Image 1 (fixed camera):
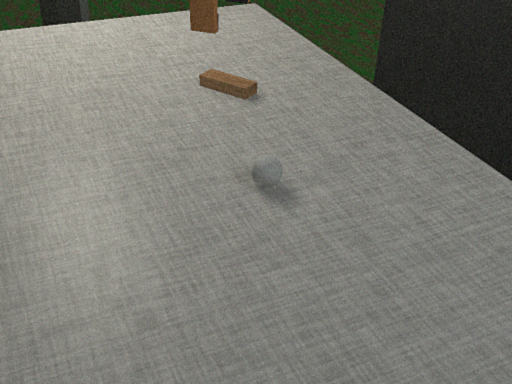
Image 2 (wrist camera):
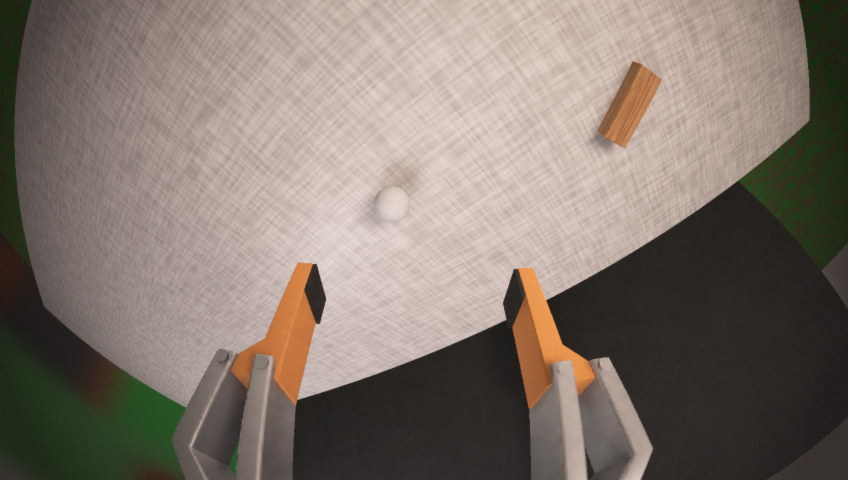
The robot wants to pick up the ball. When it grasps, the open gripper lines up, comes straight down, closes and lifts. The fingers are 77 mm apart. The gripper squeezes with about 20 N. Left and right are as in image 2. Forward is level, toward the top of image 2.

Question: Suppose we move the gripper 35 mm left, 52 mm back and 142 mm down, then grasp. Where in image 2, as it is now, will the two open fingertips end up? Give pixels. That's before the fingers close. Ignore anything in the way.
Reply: (334, 201) and (423, 202)

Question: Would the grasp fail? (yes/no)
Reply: no

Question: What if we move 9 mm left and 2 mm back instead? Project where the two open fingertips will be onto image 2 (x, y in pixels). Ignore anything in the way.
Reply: (302, 284) and (485, 290)

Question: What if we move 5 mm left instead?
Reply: (311, 281) and (497, 286)

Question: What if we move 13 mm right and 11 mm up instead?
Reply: (348, 303) and (543, 305)
